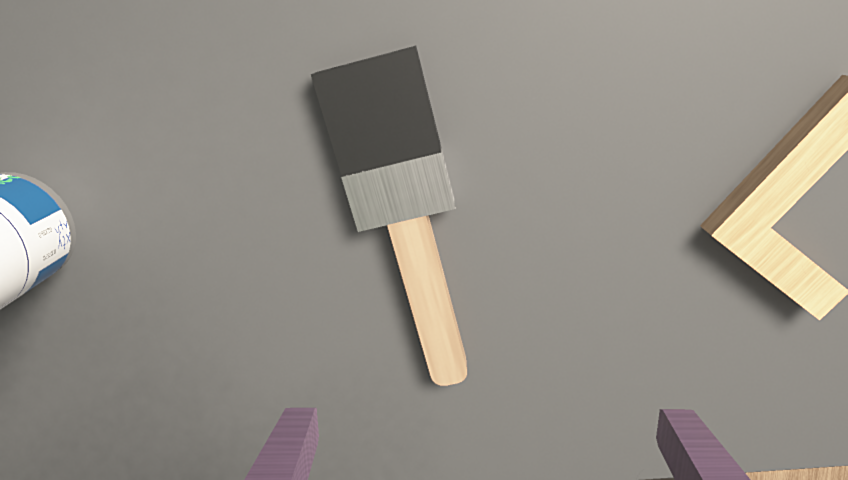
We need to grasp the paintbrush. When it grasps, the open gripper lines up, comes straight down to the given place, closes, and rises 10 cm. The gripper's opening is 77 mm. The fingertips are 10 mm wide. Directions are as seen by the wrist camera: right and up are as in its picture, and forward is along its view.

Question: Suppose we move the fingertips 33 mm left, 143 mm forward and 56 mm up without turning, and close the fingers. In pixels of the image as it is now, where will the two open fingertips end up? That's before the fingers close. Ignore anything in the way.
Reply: (296, 207) and (466, 206)

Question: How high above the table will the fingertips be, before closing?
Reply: 8 mm

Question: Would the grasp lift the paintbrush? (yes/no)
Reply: yes

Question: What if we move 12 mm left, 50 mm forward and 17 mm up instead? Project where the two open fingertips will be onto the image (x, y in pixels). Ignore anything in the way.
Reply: (307, 320) and (558, 320)

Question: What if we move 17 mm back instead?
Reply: (303, 446) and (689, 448)
